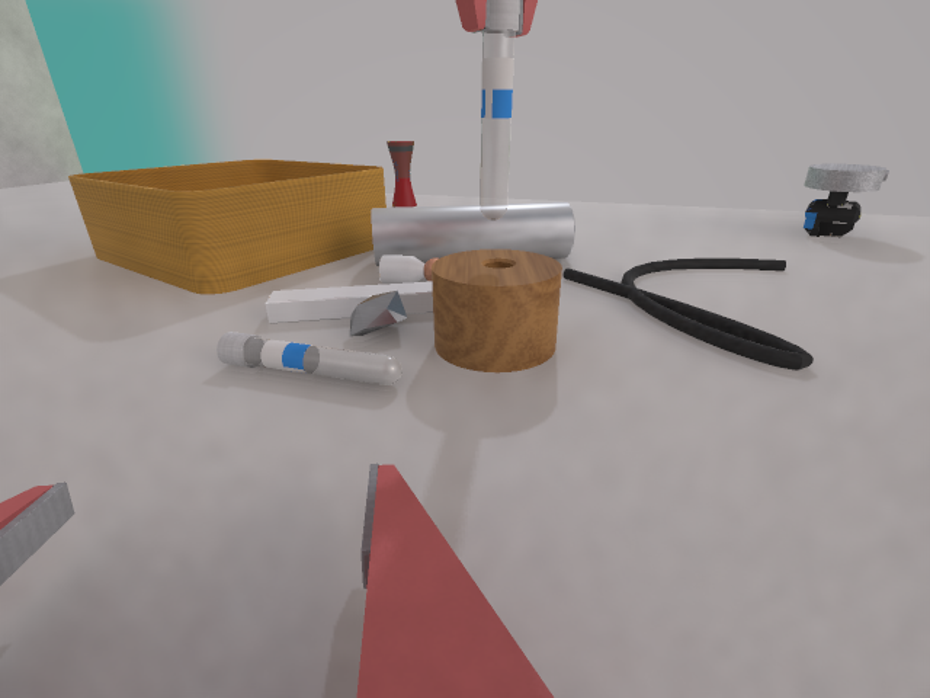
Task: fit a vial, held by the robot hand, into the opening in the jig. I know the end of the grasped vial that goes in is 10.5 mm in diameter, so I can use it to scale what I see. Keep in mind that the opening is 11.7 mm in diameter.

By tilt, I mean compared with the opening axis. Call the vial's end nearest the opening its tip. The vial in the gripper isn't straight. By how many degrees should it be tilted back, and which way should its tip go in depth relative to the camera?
3°, tip toward the camera
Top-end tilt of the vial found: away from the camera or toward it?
The top end is tilted 3° toward the camera.
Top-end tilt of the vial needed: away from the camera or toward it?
The top end needs tilting 3° away from the camera.
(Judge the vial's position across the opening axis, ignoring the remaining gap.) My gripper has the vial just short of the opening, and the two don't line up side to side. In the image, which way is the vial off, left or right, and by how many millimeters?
Left, 2 mm
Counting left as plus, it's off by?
2 mm
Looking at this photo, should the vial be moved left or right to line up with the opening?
It should be moved right.
